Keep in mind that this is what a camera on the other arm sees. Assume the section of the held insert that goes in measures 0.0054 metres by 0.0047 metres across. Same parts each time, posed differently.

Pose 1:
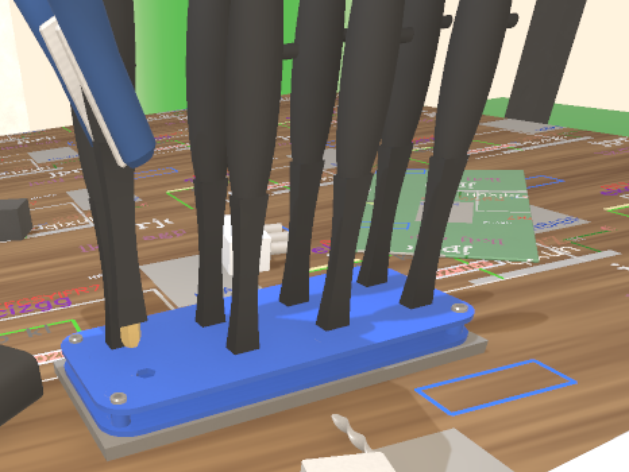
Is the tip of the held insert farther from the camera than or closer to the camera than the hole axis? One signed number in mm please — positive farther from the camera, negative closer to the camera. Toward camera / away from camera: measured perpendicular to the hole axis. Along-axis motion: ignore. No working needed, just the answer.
-1
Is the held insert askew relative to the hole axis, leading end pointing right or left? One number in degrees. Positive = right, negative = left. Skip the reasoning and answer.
0
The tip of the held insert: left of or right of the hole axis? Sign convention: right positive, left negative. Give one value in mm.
-3
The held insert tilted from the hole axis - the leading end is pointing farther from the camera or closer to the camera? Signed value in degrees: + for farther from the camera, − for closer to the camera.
0
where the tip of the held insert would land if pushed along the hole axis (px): (134, 376)

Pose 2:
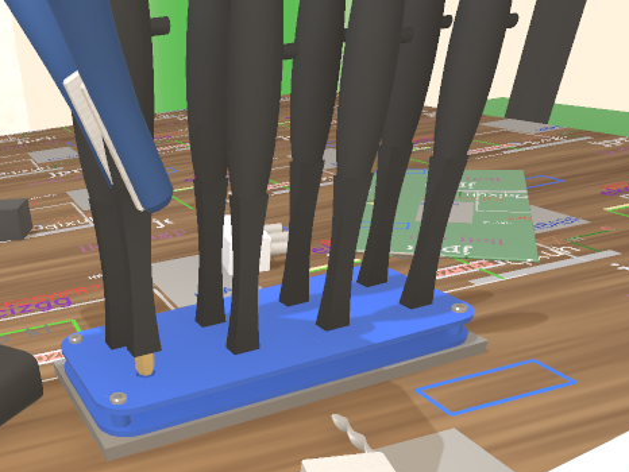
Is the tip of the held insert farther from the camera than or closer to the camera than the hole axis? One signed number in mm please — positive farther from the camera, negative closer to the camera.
0
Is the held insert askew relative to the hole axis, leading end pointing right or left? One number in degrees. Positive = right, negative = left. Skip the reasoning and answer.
0
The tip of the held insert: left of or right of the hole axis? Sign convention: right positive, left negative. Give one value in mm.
0
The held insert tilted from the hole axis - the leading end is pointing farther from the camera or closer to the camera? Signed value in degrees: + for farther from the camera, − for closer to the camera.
0
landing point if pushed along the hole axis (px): (145, 373)

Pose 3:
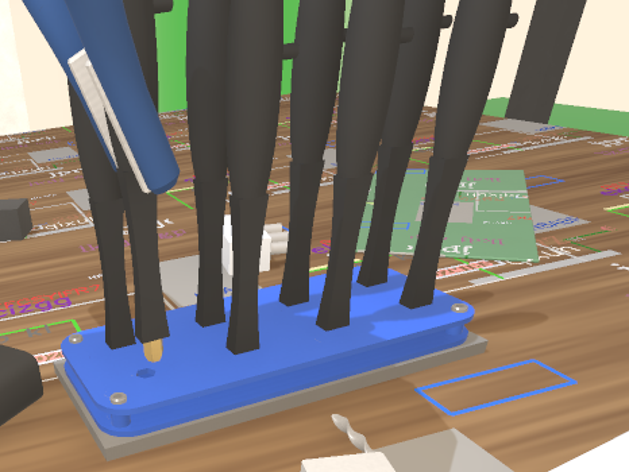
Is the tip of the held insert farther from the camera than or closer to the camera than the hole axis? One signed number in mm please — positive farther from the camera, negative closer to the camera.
+1
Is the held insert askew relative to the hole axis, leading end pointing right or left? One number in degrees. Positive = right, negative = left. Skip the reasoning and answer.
+1
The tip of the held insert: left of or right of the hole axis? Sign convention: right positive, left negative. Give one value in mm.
+3
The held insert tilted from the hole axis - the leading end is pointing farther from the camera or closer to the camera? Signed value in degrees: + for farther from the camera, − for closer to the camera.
0
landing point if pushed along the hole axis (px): (155, 370)

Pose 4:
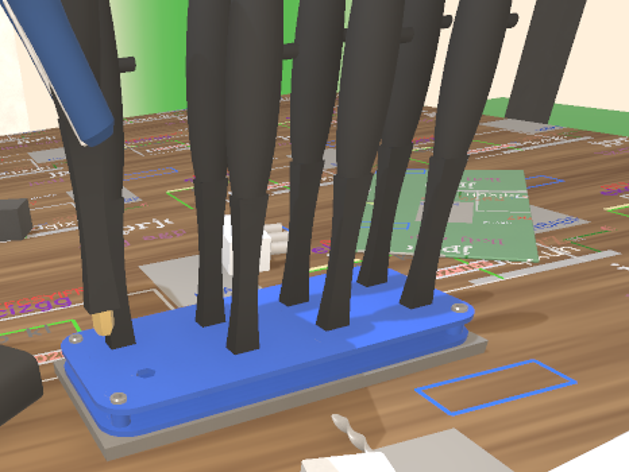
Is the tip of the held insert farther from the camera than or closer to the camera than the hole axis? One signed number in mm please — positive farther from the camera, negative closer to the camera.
-3
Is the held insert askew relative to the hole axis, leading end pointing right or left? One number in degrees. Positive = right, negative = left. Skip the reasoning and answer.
0
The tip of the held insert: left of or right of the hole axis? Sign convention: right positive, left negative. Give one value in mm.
-10
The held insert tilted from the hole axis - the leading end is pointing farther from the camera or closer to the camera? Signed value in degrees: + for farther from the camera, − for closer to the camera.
0
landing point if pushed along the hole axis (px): (110, 381)

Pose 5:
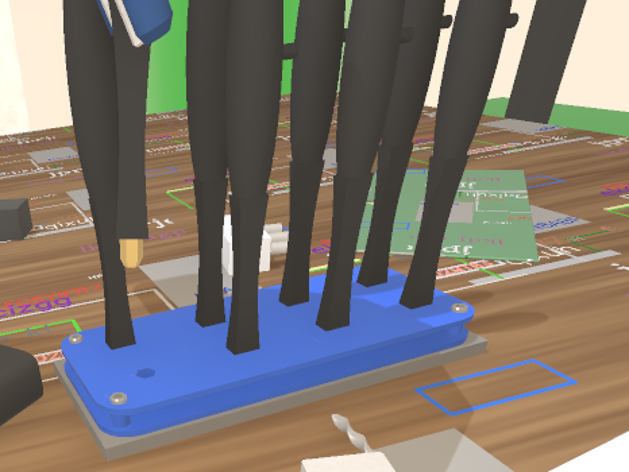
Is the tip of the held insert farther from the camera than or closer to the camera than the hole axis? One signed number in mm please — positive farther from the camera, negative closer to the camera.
0
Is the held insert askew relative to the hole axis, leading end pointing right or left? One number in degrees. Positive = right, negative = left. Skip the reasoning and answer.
-5
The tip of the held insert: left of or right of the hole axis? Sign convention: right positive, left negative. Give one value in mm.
-2
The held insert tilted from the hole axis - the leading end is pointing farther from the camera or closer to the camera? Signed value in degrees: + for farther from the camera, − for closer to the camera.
-2
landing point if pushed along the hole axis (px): (140, 372)

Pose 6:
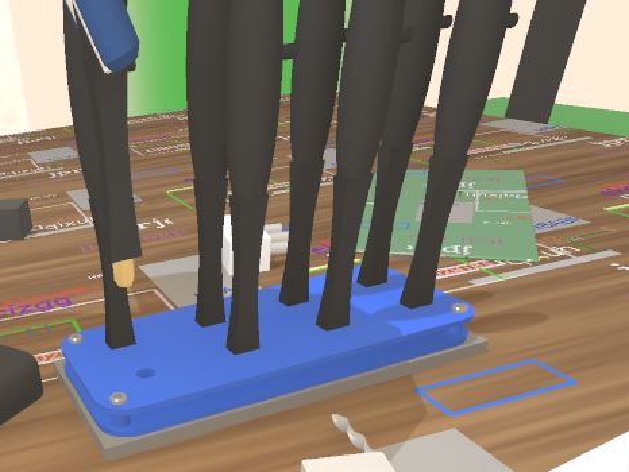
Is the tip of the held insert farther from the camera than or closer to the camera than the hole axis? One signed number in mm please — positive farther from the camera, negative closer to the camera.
-1
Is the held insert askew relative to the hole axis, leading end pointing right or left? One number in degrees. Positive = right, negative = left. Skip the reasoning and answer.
0
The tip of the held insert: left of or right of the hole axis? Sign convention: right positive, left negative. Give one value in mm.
-3
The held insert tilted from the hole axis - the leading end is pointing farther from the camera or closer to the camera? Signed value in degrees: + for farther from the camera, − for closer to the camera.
0
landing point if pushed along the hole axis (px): (133, 376)

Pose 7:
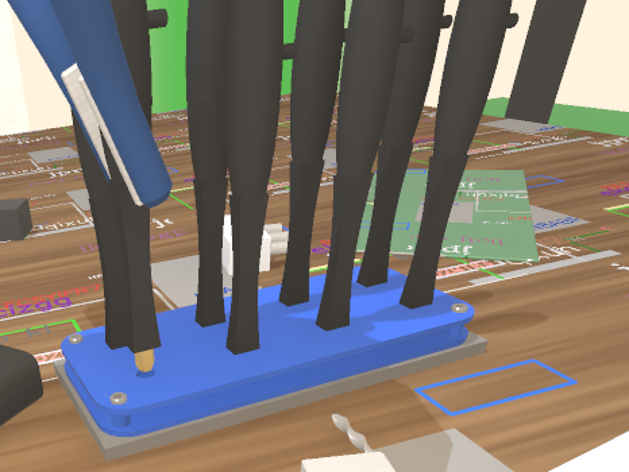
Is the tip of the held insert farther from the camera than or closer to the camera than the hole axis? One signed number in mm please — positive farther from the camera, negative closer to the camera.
0
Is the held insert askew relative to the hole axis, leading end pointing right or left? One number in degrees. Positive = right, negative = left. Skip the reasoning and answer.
0
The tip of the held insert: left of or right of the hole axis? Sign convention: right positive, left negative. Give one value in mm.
0
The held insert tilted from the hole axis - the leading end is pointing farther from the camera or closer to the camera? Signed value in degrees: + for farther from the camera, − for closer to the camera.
0
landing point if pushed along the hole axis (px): (145, 373)

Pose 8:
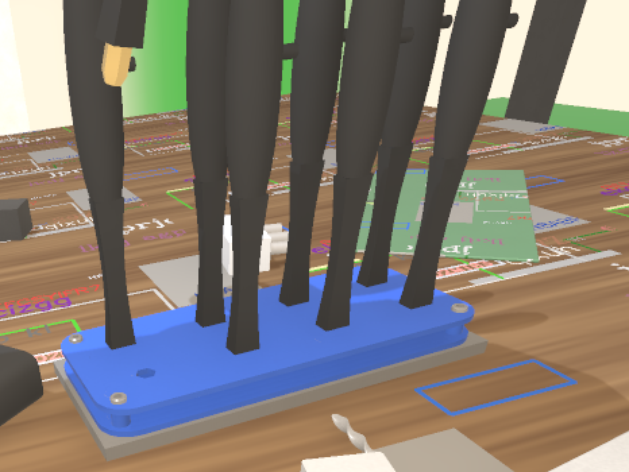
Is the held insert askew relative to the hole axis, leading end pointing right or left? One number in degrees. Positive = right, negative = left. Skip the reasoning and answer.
-17
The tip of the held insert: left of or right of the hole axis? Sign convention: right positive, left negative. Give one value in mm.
-2
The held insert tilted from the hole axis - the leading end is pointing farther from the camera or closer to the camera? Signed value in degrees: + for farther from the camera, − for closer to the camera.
+7
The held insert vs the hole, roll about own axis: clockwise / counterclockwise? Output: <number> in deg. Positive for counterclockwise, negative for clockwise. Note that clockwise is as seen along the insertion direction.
+23
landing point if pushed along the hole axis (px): (137, 373)
